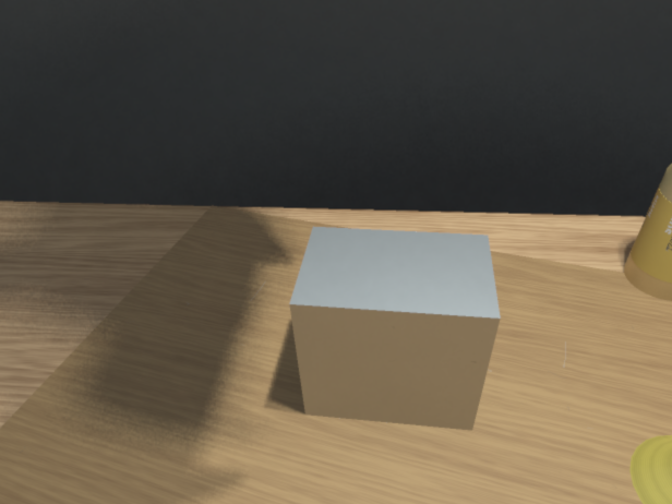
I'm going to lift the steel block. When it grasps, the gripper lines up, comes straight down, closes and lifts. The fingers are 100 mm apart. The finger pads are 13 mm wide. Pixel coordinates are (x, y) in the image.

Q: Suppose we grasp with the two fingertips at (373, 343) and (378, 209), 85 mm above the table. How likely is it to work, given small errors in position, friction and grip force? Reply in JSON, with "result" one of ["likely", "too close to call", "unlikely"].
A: {"result": "too close to call"}
